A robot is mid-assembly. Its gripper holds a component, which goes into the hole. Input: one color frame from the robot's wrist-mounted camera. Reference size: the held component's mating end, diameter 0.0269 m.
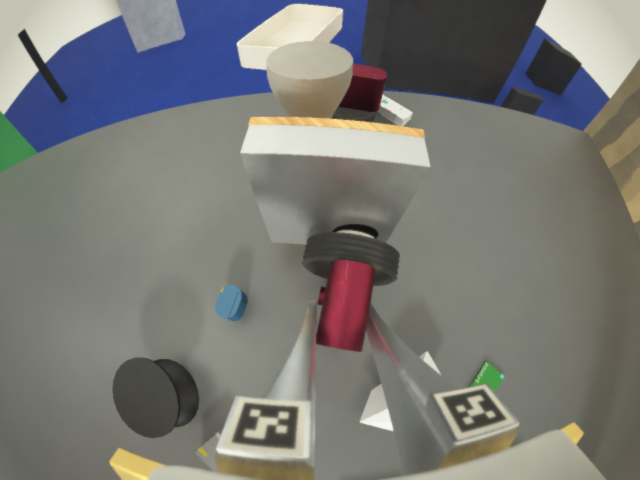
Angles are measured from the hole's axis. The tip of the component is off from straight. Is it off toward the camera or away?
toward

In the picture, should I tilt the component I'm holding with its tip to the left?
Yes
